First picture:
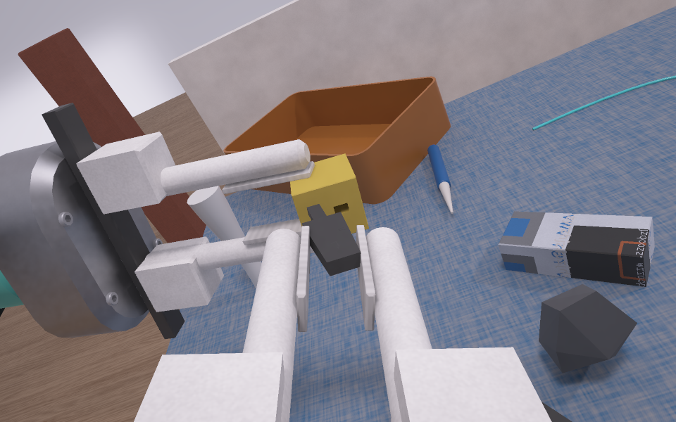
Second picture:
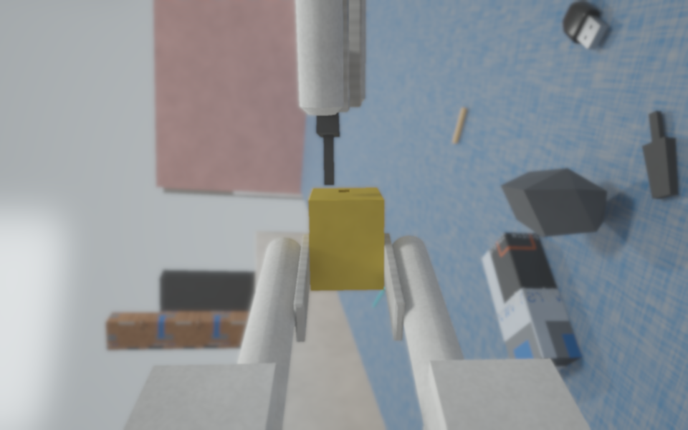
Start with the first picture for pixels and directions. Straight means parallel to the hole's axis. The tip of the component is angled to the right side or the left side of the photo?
It is angled to the left side.

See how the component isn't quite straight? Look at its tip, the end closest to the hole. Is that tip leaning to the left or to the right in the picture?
Left

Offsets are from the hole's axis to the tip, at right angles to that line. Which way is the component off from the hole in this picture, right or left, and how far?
Left, 8.5 mm

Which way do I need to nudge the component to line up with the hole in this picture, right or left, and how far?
Right, 8.5 mm

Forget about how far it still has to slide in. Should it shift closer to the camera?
No

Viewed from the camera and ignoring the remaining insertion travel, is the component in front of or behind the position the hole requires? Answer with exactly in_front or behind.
in_front

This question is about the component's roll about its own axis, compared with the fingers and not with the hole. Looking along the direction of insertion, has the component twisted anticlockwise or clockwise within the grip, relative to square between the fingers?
anticlockwise
